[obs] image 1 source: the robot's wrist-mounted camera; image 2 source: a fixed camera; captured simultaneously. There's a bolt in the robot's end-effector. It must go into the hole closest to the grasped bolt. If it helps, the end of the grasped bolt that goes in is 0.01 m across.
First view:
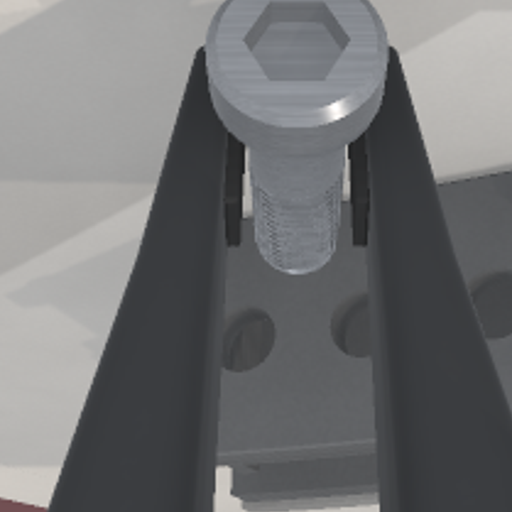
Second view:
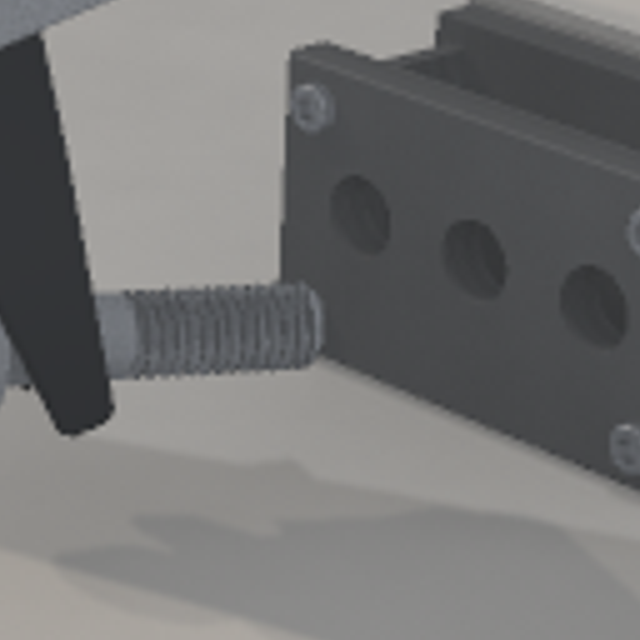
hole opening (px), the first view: (364, 322)
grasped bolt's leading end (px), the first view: (296, 237)
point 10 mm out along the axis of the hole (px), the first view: (340, 297)
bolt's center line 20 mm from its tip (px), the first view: (296, 165)
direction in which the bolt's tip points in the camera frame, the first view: [0.00, 0.49, 0.87]
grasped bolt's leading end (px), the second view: (305, 325)
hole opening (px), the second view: (473, 262)
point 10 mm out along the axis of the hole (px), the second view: (414, 281)
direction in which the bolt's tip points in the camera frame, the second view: [0.90, -0.06, 0.43]
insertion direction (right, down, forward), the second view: [0.69, -0.24, 0.69]
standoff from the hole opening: 27 mm
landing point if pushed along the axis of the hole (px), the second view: (469, 271)
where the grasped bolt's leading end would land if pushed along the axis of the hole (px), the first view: (368, 312)
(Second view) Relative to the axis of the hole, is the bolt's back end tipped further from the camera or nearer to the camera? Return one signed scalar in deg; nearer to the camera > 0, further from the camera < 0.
-17
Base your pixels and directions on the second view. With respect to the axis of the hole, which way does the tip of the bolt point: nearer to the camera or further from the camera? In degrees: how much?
17° nearer
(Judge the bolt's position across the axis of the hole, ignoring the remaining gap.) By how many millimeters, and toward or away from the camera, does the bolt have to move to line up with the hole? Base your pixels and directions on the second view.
1 mm toward the camera.
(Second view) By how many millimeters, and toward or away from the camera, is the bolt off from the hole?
1 mm away from the camera.
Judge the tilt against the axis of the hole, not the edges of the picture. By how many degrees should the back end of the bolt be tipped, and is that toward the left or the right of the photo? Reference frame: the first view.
22°, toward the left.
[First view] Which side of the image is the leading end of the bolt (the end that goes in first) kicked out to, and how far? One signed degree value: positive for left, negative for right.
22°
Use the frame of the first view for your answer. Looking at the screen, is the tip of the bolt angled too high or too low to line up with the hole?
Too high
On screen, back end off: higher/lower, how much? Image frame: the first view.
Lower, 4°
